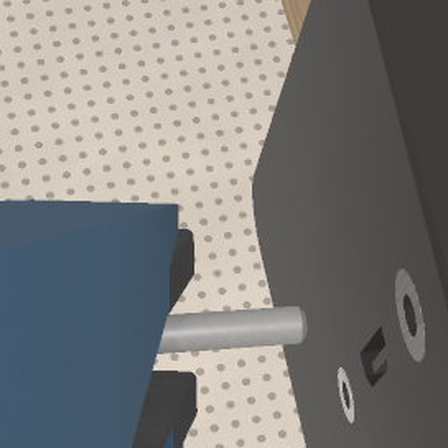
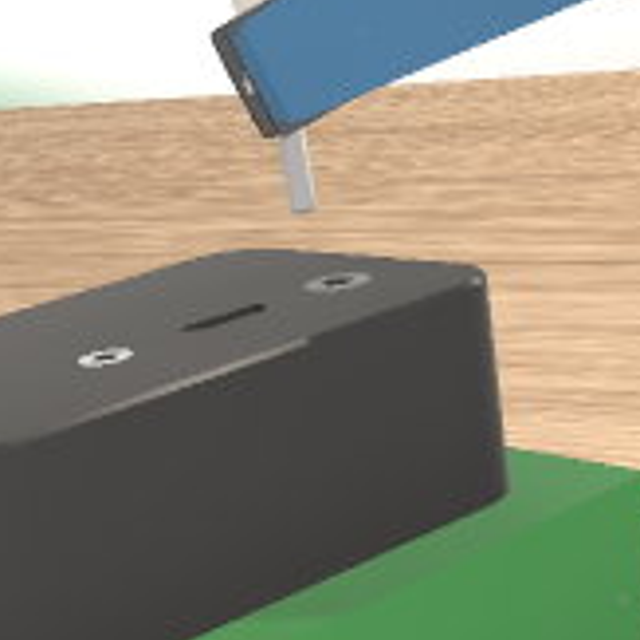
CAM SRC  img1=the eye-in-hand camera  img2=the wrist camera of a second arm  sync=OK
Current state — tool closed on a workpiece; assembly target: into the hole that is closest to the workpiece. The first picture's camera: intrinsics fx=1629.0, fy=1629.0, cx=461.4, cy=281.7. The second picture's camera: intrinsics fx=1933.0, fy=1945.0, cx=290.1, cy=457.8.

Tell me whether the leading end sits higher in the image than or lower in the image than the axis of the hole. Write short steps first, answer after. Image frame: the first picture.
Leading end at x=304, y=324, hole at x=410, y=315
Gap along the axis ≈ 10.7 mm
Pushed straight in, it lands at x=400, y=305
Its miss has a component of 11.8 px toward the top of the picture
Scale that way ≈ 9.37 px/mm
Offset = 11.8 / 9.37 = 1.3 mm
Answer: higher
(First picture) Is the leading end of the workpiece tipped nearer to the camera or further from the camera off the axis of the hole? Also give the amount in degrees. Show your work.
Leading end at x=304, y=324
10 mm back along its center line: x=209, y=331
If it were straight, that would be at x=210, y=342
The difference has a component of 0.3 px nearer to the camera
At about 1.23 px/mm, that's 0.3 / 1.23 = 0.2 mm
Its tail end leans asin(0.2 / 10) = 1° that way, so its leading end points further from the camera
Answer: 1° further
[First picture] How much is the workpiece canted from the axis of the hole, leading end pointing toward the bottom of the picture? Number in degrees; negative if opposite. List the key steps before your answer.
Leading end at x=304, y=324
10 mm back along its center line: x=209, y=331
If it were straight, that would be at x=210, y=342
The difference has a component of 11.7 px toward the top of the picture
At about 9.61 px/mm, that's 11.7 / 9.61 = 1.2 mm
Its tail end leans asin(1.2 / 10) = 7° that way, so its leading end points toward the bottom of the picture
Answer: 7
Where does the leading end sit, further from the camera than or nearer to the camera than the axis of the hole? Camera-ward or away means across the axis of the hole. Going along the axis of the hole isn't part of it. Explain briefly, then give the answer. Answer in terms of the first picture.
The first picture: leading end at x=304, y=324, hole at x=410, y=315
The second picture: leading end at x=304, y=213, hole at x=337, y=281
Let g be the gap along the axis, d the offset away from the first picture's camera, and s the offset downward in the first picture
s ≈ -1.3 mm
In the first picture it looks 11.2 mm out along the axis: 0.97 g + 0.25 d = 11.2
In the second picture it looks -3.4 mm across the axis (right is positive): -0.87 d + 0.49 s = -3.4
Solving: g = 10.7 mm, d = 3.2 mm
Answer: further
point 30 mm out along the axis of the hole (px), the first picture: x=126, y=372
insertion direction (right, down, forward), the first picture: [0.94, -0.18, 0.28]
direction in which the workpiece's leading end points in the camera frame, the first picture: [0.95, -0.06, 0.30]
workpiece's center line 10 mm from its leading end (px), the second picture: x=292, y=143
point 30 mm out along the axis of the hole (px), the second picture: x=309, y=74
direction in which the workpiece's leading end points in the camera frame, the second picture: [0.17, 0.97, 0.17]
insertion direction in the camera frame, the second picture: [0.14, 0.95, 0.29]
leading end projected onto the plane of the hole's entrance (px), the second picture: x=314, y=285
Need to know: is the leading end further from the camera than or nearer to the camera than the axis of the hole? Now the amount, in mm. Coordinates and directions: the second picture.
0.4 mm nearer
